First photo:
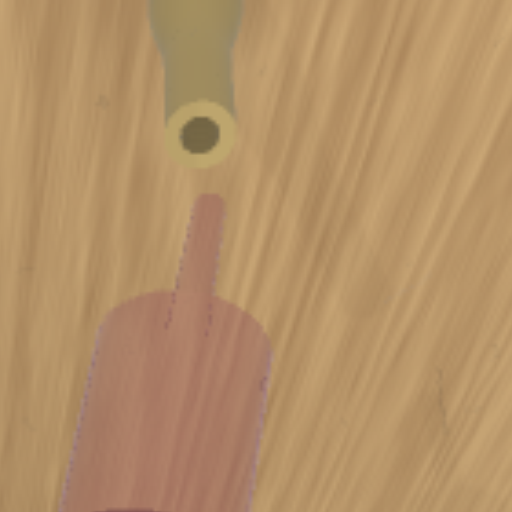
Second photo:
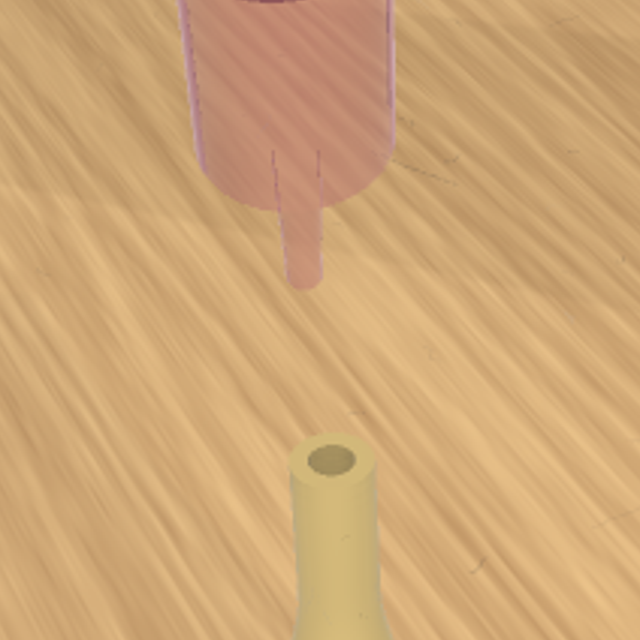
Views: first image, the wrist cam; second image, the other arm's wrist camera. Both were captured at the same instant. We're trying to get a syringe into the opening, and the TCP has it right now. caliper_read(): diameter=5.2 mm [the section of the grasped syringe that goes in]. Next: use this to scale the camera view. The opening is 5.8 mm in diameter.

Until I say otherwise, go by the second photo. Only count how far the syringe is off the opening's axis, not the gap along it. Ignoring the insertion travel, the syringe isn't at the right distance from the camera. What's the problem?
It's too far from the camera.

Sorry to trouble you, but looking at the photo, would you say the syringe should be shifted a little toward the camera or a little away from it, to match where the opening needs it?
toward

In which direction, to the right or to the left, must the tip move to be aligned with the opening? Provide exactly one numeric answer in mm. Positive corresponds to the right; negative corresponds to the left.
+1.9

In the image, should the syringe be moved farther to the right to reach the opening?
Yes

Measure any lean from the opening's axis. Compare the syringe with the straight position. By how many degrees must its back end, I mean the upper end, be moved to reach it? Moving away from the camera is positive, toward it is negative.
+15°

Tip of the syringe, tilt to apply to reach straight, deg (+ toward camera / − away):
15°
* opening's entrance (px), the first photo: [200, 135]
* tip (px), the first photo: [209, 205]
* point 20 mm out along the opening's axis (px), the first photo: [202, 213]
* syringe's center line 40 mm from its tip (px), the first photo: [163, 458]
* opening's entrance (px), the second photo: [331, 460]
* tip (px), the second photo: [304, 276]
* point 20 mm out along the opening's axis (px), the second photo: [324, 330]
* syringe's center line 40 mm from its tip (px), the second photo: [287, 31]
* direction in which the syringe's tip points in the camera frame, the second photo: [0.15, 0.57, 0.81]
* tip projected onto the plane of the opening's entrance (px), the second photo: [314, 440]
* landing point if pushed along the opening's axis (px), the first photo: [205, 106]
